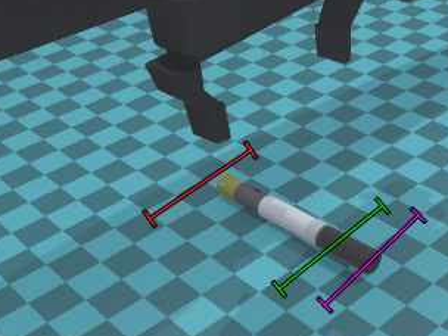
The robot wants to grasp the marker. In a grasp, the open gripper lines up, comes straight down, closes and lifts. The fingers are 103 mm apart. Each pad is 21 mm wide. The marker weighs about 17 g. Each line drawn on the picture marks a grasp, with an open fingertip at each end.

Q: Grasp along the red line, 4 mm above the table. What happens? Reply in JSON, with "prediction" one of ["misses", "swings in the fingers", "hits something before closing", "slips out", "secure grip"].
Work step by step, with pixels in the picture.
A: Open fingertips: (149, 218) and (250, 150)
Way in: clear.
Between the pads: nothing. They close 9 mm to the side of it.
Answer: {"prediction": "misses"}
